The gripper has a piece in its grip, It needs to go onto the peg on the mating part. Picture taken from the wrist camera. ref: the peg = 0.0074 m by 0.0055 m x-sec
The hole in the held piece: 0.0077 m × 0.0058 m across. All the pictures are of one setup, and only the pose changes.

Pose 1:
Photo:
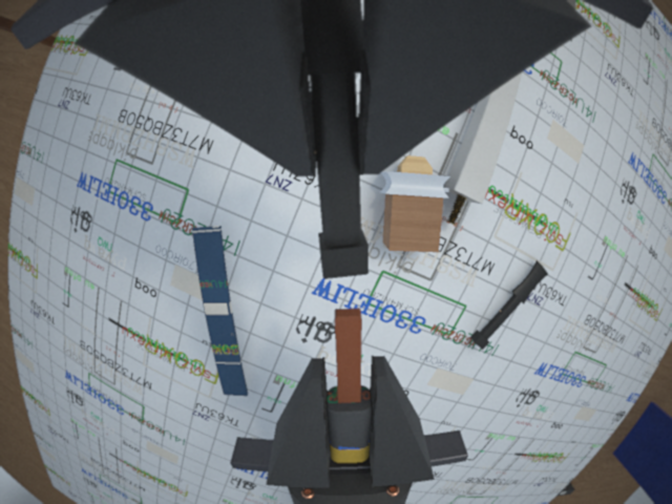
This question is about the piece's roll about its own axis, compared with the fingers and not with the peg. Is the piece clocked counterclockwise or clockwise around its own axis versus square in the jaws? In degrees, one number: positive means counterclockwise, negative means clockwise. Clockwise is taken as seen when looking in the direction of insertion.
6

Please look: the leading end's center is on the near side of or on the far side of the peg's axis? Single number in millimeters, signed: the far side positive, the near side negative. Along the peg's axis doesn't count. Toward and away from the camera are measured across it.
8.4

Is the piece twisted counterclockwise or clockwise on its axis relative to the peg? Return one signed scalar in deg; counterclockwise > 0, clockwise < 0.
6

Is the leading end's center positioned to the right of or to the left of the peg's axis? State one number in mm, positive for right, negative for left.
-0.9
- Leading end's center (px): x=343, y=267

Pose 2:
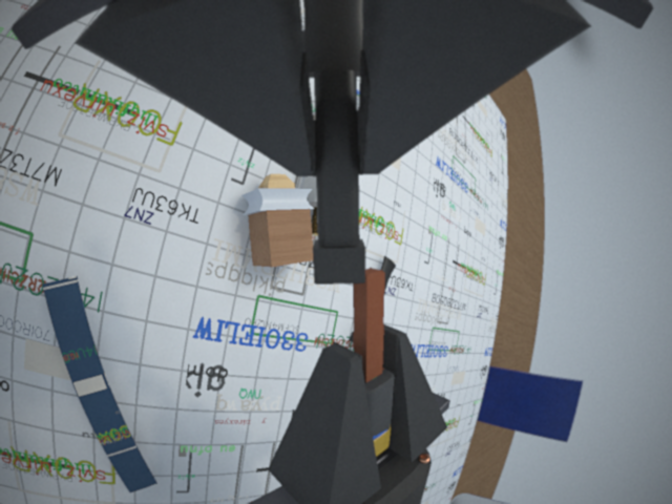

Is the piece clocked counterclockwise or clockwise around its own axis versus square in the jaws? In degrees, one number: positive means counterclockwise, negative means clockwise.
0

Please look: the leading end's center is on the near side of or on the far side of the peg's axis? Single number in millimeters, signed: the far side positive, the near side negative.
-6.1

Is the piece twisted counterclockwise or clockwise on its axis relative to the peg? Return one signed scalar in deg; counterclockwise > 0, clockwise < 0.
-41

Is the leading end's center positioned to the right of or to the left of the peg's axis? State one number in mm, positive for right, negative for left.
-7.8
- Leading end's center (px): x=339, y=277

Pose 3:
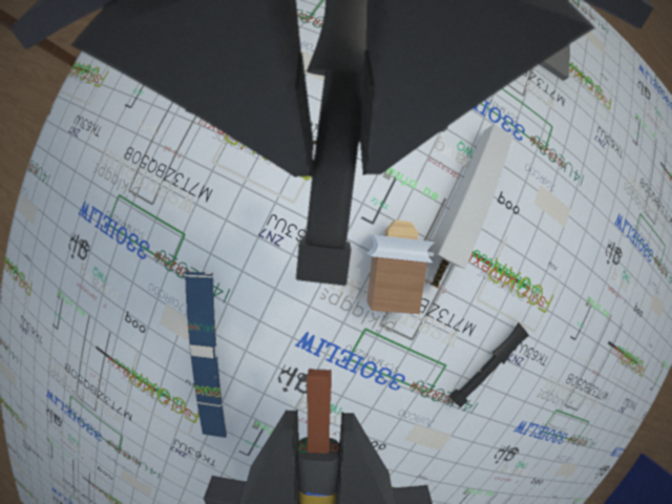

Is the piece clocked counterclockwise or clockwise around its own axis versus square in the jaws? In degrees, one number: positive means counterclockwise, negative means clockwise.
0

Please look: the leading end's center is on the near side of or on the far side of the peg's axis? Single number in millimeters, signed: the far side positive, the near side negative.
-2.1

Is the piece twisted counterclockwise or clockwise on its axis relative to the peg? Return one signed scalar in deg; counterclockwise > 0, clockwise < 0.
0
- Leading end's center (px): x=321, y=277

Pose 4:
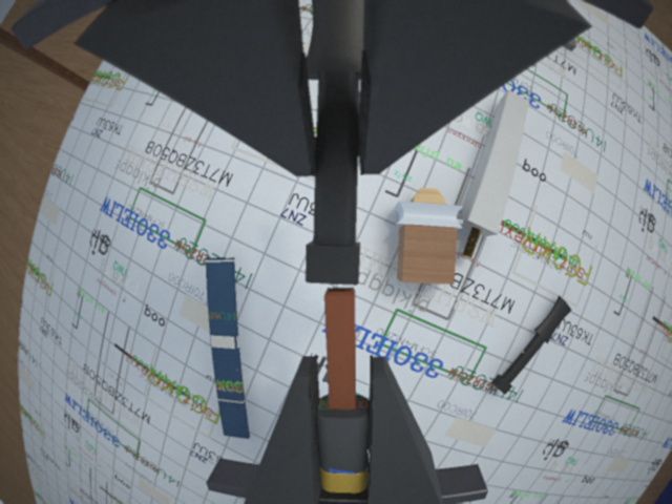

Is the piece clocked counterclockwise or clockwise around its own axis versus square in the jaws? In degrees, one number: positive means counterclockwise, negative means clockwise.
-5

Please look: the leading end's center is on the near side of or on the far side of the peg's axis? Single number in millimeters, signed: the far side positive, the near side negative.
0.4

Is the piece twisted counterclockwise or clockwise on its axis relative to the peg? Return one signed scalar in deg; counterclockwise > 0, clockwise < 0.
0

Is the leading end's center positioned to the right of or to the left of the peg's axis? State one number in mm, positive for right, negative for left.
-1.5
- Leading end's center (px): x=333, y=279

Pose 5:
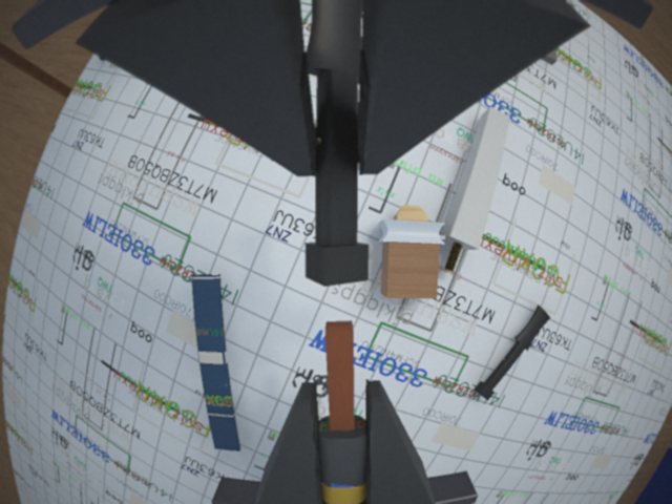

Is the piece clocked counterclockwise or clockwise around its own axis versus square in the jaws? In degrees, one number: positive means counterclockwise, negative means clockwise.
31

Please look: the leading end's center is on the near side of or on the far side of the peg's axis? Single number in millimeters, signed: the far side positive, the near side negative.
-2.1

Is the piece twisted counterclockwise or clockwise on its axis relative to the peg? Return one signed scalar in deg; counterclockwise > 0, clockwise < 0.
31

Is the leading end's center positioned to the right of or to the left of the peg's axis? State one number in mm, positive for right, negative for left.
-0.4
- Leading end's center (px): x=336, y=279

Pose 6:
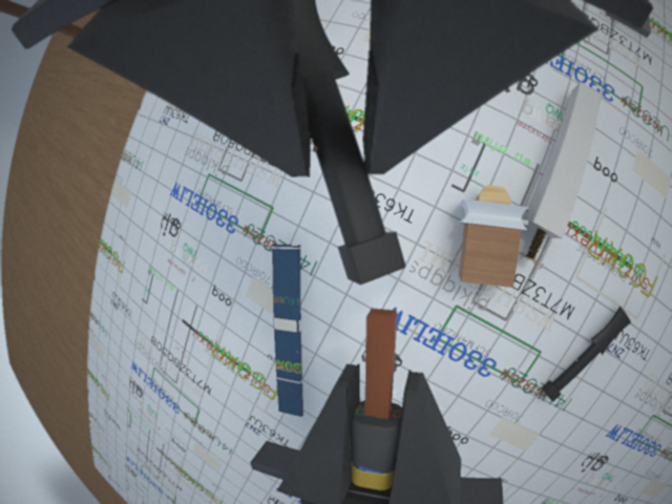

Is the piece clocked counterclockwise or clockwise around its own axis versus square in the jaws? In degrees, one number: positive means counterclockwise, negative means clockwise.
15

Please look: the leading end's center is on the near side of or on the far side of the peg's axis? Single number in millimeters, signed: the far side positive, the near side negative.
-0.8

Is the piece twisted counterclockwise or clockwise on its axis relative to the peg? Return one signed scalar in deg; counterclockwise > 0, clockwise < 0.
34

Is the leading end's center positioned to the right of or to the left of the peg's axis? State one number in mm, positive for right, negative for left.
-1.6
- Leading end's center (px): x=376, y=274
